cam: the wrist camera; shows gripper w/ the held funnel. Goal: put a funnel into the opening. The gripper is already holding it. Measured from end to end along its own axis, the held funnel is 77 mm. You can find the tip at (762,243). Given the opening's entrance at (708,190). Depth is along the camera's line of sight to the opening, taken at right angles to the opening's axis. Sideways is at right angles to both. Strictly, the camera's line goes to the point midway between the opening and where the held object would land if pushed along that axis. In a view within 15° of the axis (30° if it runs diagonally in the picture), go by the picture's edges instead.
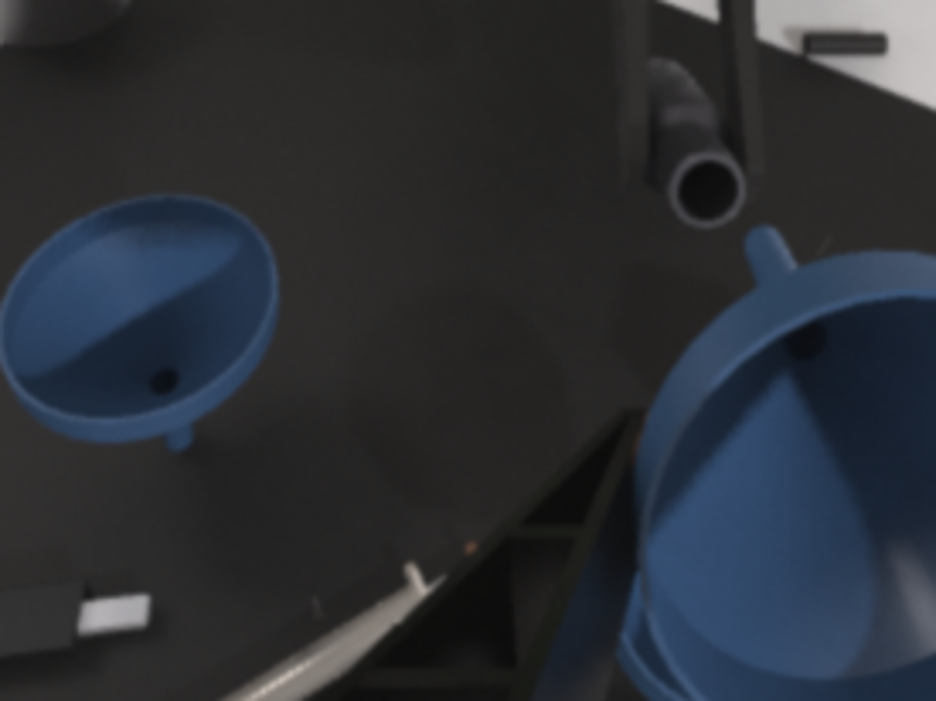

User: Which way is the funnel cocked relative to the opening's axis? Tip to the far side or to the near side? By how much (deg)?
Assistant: 2° to the near side
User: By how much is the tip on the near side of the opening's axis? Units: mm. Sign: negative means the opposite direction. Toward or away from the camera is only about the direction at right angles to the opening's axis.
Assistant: -5
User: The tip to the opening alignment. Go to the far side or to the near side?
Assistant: Near side
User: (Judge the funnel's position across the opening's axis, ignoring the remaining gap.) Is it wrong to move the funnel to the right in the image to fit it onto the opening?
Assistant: Yes
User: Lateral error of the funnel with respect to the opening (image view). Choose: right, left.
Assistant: Right
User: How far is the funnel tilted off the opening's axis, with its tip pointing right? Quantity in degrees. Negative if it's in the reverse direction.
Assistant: 4
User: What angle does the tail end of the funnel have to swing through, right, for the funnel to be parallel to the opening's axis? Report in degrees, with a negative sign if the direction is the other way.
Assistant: 4
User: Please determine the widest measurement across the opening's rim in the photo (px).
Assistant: 64
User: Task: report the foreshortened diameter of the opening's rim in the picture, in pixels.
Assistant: 59
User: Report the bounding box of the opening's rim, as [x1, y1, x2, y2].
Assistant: [677, 159, 738, 221]
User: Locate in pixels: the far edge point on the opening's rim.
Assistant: (723,216)
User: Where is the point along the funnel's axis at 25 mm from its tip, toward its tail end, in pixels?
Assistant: (791,307)
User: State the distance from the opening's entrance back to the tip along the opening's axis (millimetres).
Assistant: 26
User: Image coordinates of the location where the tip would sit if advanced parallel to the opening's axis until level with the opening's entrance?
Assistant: (735,200)
